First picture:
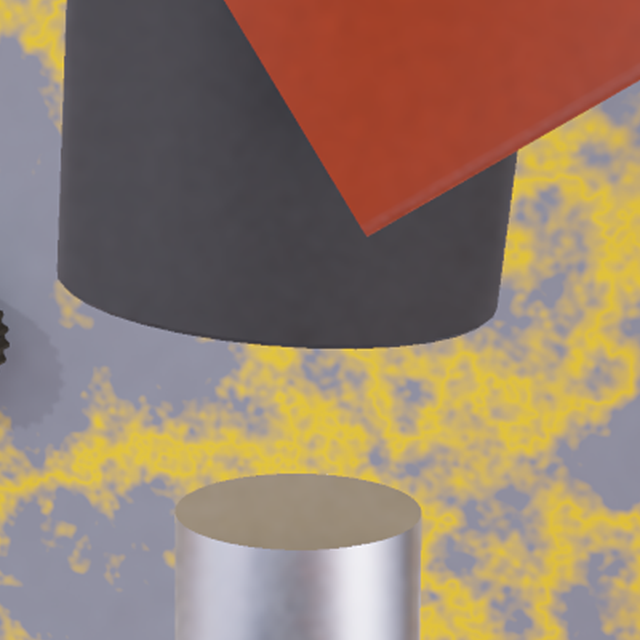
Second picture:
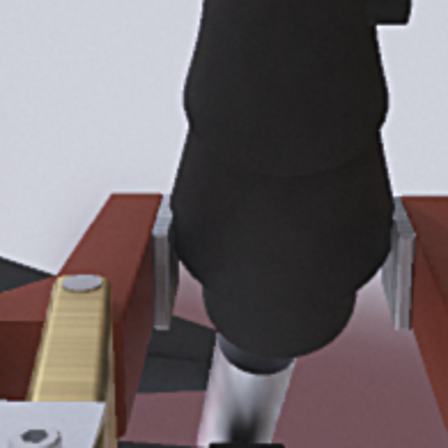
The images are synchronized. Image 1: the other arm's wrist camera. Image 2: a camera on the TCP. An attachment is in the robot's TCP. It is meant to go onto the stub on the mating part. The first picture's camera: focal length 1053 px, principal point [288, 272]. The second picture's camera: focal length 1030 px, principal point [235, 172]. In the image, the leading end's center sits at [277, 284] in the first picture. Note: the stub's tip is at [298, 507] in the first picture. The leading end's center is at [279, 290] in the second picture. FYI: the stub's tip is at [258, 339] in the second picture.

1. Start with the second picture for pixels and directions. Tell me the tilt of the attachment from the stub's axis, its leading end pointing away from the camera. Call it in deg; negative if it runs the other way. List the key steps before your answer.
Leading end at [279, 290]
50 mm back along its center line: [285, 89]
If it were straight, that would be at [336, 70]
The difference has a component of 27.5 px nearer to the camera
At about 5.0 px/mm, that's 27.5 / 5.0 = 5.5 mm
Its tail end leans asin(5.5 / 50) = 6° that way, so its leading end points further from the camera
Final answer: 6

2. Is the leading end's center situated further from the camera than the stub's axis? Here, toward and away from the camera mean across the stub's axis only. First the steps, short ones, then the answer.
The second picture: leading end at [279, 290], stub at [258, 339]
The first picture: leading end at [277, 284], stub at [298, 507]
Let g be the gap along the axis, d the offset away from the second picture's camera, and s the offset to the right in the second picture
s ≈ 1.4 mm
In the second picture it looks 8.8 mm out along the axis: 0.56 g + 0.83 d - 0.01 s = 8.8
In the first picture it looks 13.1 mm out along the axis: 0.95 g + 0.07 d + 0.29 s = 13.1
Solving: g = 13.2 mm, d = 1.7 mm
Final answer: Yes

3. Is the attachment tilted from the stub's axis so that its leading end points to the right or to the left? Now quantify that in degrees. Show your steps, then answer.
Leading end at [279, 290]
50 mm back along its center line: [285, 89]
If it were straight, that would be at [336, 70]
The difference has a component of 43.6 px to the left
At about 7.54 px/mm, that's 43.6 / 7.54 = 5.8 mm
Its tail end leans asin(5.8 / 50) = 7° that way, so its leading end points to the right
Final answer: 7° right

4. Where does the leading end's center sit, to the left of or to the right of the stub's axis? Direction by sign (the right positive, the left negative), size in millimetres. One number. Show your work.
Leading end at [279, 290], stub at [258, 339]
Gap along the axis ≈ 13.2 mm
Pushed straight on, it lands at [267, 334]
Its miss has a component of 7.6 px to the right
Scale that way ≈ 5.61 px/mm
Offset = 7.6 / 5.61 = 1.4 mm
Final answer: 1.4

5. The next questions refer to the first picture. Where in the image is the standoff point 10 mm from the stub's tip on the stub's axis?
[298, 342]

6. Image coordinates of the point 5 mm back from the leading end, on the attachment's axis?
[284, 203]

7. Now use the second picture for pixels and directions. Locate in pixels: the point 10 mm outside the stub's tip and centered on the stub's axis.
[266, 306]

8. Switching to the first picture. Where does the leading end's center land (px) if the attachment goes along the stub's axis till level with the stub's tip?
[277, 498]
